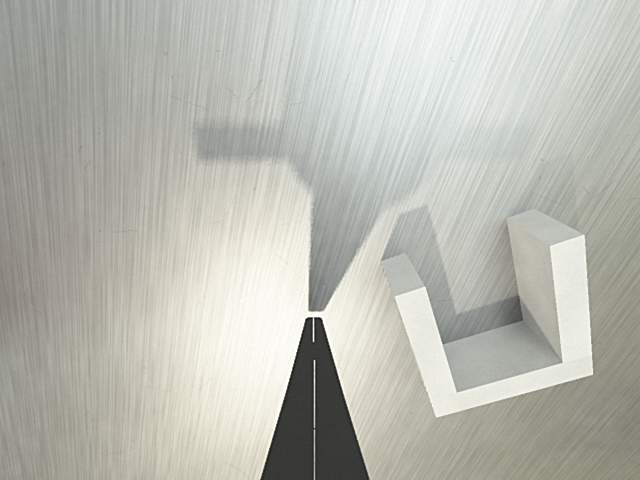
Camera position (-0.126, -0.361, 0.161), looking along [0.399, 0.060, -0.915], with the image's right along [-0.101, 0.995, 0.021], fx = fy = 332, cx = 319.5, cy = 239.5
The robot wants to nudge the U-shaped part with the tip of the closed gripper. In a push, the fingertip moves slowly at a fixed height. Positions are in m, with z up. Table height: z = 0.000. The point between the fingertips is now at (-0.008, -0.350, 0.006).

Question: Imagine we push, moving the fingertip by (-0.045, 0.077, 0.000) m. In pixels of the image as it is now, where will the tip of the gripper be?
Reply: (465, 262)

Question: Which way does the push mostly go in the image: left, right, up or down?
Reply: right

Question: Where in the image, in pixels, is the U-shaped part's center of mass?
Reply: (486, 328)

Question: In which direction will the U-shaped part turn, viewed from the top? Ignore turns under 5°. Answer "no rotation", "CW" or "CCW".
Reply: CW
